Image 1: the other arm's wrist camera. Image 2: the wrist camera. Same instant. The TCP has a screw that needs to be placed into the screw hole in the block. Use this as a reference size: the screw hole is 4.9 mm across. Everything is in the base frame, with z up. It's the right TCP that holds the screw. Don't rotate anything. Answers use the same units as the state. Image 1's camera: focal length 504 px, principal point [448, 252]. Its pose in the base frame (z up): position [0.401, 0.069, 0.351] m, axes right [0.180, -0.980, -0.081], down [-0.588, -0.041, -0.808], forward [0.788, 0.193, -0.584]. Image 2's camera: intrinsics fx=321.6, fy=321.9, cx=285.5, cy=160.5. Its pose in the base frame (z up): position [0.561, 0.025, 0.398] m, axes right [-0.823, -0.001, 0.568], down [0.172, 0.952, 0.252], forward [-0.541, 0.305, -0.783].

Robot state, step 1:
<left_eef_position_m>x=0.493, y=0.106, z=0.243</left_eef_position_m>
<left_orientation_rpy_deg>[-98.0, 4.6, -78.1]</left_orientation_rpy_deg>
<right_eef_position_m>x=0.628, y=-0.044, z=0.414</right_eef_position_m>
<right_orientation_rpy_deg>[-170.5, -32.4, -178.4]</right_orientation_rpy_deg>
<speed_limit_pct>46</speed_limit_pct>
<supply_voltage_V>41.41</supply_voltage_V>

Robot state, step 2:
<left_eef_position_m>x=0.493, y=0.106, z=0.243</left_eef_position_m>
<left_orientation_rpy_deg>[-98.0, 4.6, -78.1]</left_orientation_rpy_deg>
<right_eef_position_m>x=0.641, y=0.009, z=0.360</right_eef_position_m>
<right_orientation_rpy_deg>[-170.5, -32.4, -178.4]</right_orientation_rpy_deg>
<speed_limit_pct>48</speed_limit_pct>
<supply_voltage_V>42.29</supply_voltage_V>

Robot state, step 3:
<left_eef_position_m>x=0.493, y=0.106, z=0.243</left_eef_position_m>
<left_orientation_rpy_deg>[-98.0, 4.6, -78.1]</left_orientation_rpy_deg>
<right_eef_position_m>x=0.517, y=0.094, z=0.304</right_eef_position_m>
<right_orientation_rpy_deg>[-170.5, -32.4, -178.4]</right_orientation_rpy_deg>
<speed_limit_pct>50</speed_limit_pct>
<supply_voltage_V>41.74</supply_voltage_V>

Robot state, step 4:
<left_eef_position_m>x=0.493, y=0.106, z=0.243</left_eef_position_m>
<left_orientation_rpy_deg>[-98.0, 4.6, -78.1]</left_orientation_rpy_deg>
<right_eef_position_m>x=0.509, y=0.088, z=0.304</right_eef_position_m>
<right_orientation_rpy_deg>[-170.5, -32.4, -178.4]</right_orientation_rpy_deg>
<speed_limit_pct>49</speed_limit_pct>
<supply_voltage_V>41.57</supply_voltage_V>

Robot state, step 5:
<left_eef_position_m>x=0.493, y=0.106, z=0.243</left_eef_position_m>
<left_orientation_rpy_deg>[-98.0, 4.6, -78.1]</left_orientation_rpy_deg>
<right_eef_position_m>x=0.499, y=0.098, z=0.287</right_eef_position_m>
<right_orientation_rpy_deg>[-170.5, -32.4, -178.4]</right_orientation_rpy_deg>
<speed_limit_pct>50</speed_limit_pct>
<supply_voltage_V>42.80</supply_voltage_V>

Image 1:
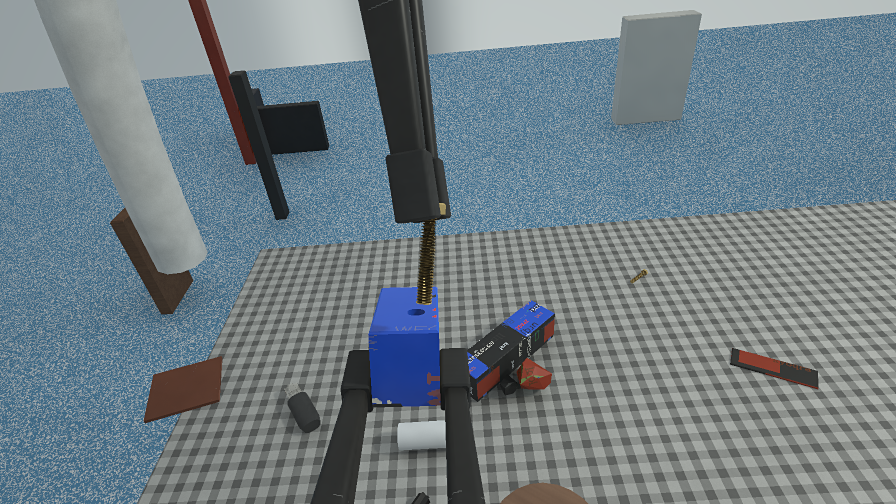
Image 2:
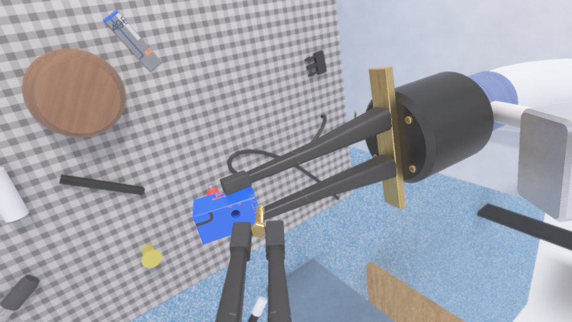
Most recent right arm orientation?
[-170.5, -32.4, -178.4]
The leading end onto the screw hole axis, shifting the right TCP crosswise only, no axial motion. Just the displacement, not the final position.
x=0.011, y=0.005, z=-0.004
